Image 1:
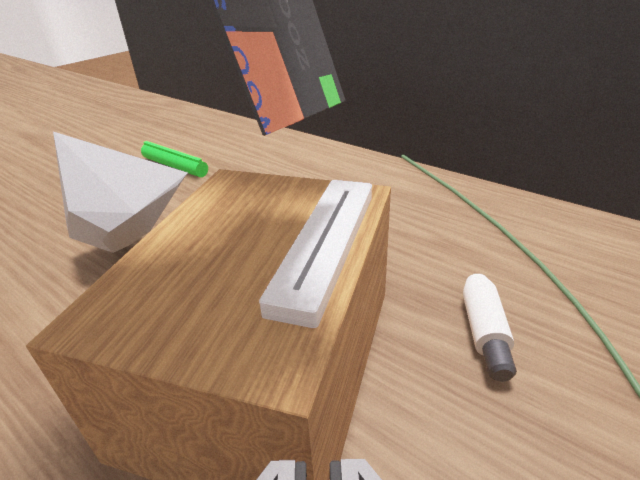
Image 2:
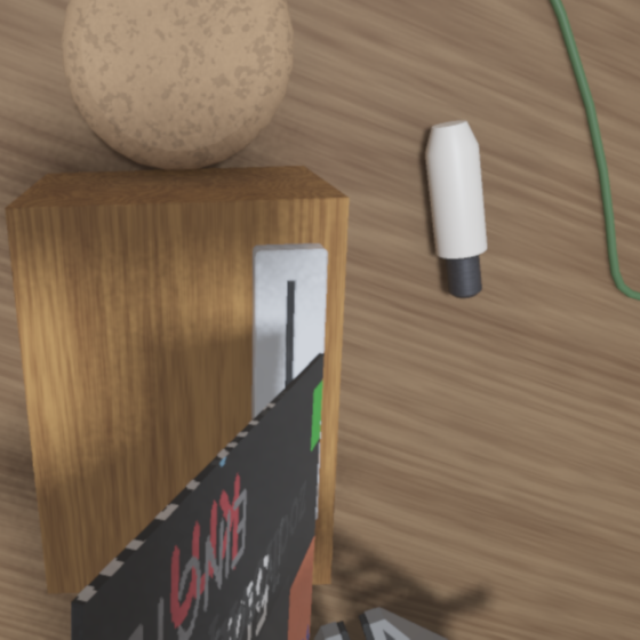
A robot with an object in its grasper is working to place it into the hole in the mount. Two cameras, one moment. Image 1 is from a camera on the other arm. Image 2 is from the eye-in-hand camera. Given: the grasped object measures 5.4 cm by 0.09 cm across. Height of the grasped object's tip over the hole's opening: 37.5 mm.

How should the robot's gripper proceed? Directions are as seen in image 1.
Tilt the object's tail end 17.1° right and 17.6° towards the camera, pivoting on its tip. Shift the object 1.9 mm right and 2.1 mm away from the camera. Then guide it straight in.
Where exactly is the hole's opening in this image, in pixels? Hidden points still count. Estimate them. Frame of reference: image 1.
(325, 231)
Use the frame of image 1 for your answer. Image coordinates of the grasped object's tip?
(312, 114)
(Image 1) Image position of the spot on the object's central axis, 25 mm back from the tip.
(276, 12)
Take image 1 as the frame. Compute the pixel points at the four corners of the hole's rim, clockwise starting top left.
(344, 190), (349, 190), (299, 288), (292, 287)
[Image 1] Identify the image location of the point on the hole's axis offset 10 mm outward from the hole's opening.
(324, 203)
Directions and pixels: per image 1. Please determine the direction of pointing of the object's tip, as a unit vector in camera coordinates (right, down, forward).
[0.34, 0.90, 0.28]
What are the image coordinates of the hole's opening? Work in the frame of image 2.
(288, 396)
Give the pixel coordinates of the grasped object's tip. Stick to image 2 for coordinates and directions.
(314, 498)
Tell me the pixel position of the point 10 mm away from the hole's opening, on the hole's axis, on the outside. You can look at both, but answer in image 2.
(296, 416)
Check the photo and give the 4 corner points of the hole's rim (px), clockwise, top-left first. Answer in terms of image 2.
(287, 283), (295, 283), (290, 497), (282, 497)
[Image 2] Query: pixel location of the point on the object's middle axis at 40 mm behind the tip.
(255, 615)
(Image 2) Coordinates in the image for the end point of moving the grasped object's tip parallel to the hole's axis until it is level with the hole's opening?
(283, 406)
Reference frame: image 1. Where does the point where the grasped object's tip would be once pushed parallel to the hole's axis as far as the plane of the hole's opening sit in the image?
(319, 235)
